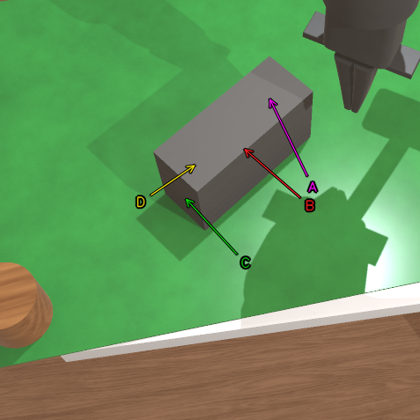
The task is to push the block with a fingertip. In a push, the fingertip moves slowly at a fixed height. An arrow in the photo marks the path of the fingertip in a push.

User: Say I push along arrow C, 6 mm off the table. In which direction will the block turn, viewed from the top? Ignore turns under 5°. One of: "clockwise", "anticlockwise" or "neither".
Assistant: clockwise
